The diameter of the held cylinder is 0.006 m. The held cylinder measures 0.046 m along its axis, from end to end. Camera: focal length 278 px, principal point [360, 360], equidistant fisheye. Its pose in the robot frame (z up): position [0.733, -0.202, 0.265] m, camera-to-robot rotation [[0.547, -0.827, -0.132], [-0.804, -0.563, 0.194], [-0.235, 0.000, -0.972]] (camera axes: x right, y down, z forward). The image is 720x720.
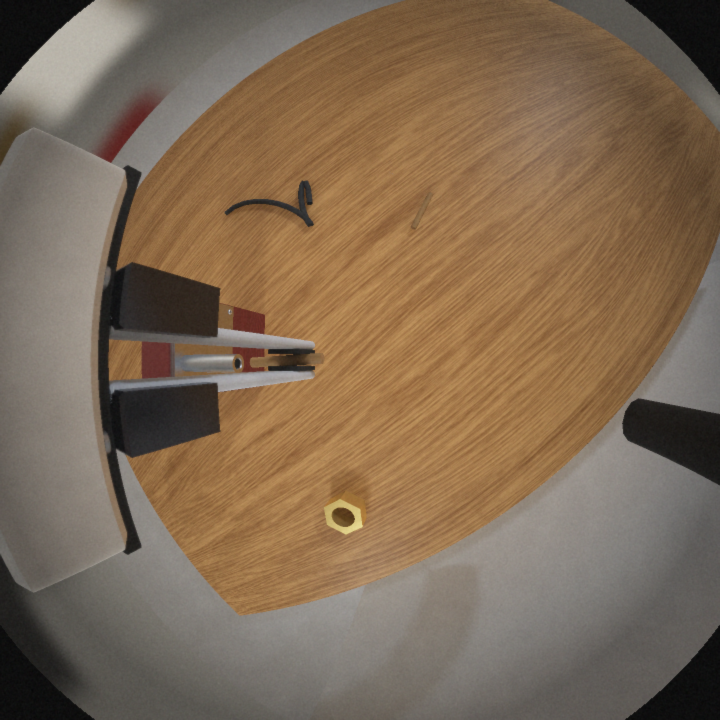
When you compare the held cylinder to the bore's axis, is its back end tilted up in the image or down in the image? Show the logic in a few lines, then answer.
Leading end at [252, 362]
30 mm back along its center line: [295, 359]
If it were straight, that would be at [295, 362]
The difference has a component of 2.9 px up in the image
At about 1.78 px/mm, that's 2.9 / 1.78 = 1.6 mm
Its back end leans asin(1.6 / 30) = 3° that way, so its leading end points down in the image
Answer: up
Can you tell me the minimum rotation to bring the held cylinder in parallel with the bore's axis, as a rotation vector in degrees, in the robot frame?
[0, 0, -3]
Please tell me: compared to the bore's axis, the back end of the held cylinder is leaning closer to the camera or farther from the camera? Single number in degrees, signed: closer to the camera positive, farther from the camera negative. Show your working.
If it were straight, the held cylinder would be seen about 54° from end-on
It's seen about 54° from end-on
Its back end leans 54 - 54 = 0°
Answer: 0
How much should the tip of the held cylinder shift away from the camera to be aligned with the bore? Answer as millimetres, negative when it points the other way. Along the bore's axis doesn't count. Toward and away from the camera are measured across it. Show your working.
Leading end at [252, 362], bore at [238, 363]
Gap along the axis ≈ 12.4 mm
Pushed straight in, it lands at [237, 362]
Its miss has a component of 1.3 px closer to the camera
Scale that way ≈ 0.96 px/mm
Offset = 1.3 / 0.96 = 1.4 mm
Answer: +1.4
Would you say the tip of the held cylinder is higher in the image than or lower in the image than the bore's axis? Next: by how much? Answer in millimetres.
0.7 mm higher
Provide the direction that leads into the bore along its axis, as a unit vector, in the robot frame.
[-0.56, 0.83, 0.00]
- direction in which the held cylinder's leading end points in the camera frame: [-0.97, 0.05, 0.24]
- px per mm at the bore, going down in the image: 1.6
